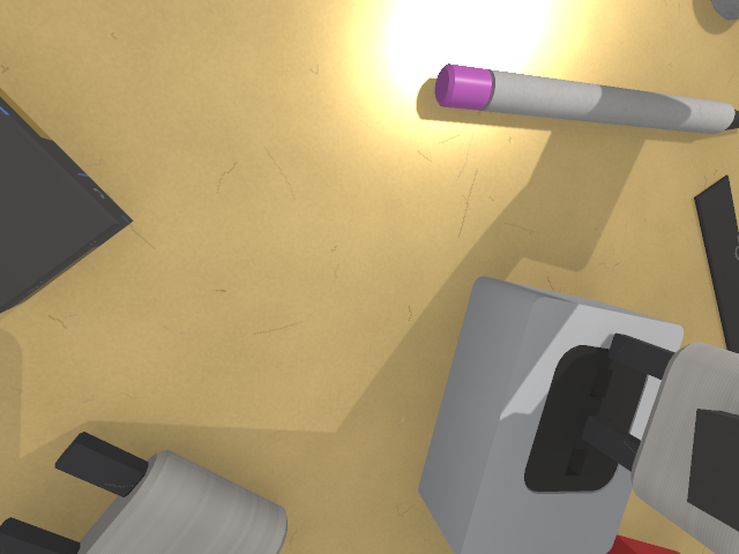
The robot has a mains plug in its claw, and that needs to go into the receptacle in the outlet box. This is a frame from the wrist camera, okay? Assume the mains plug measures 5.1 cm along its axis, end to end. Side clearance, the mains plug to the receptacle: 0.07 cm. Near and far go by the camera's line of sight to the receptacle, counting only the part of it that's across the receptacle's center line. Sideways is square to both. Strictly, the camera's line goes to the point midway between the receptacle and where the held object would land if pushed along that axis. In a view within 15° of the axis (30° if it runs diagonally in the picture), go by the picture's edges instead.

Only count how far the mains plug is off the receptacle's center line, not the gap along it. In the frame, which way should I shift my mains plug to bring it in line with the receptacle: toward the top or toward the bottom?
bottom
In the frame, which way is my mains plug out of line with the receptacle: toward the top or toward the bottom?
top
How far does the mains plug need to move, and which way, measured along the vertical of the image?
9.8 mm toward the bottom
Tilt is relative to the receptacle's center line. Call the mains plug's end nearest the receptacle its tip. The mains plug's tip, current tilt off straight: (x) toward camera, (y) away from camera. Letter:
x
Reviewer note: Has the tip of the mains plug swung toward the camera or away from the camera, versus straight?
The tip has swung 5° toward the camera.
